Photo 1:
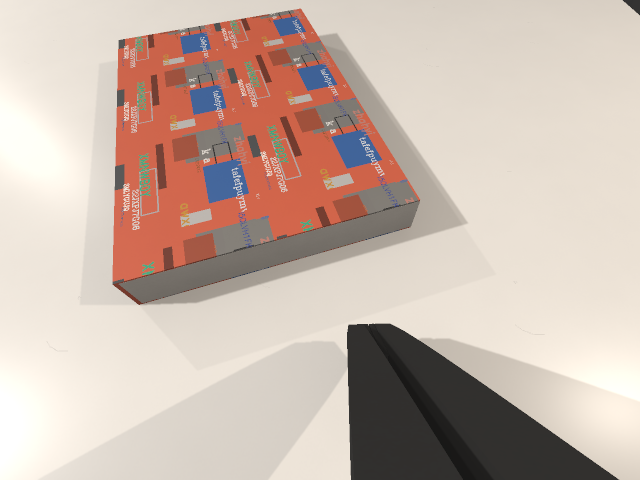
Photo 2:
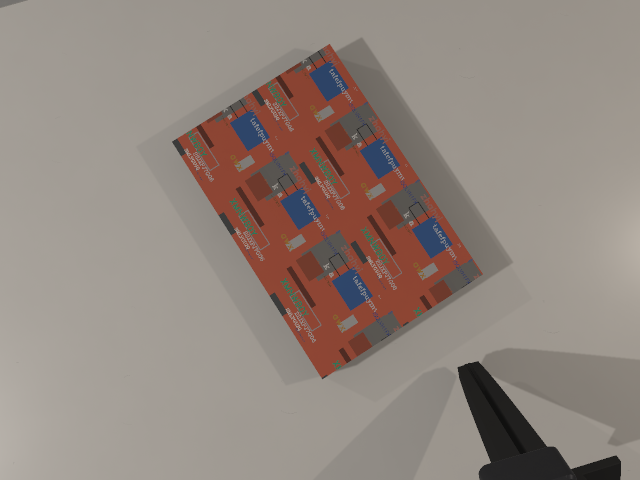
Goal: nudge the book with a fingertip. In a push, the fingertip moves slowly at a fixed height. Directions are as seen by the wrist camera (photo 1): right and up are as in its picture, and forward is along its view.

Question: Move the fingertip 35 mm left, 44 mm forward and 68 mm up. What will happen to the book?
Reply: It slides along with almost no turn.

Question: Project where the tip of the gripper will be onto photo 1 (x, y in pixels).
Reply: [291, 188]
